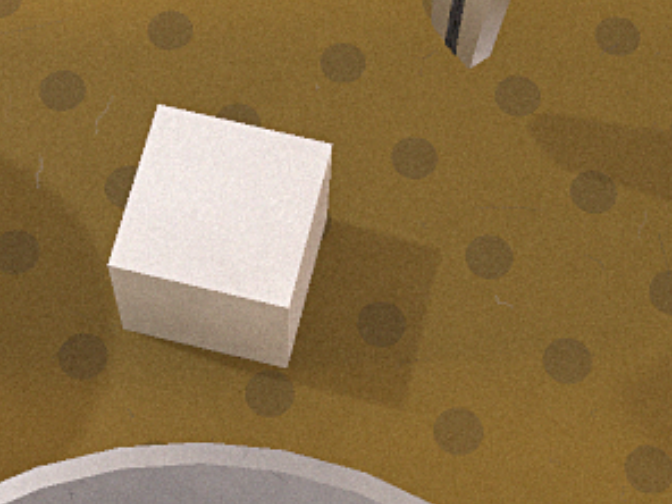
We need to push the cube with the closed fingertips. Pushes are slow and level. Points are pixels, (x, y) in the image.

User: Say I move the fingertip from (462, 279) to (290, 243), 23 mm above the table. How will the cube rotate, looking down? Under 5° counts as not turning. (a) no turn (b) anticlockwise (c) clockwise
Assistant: a
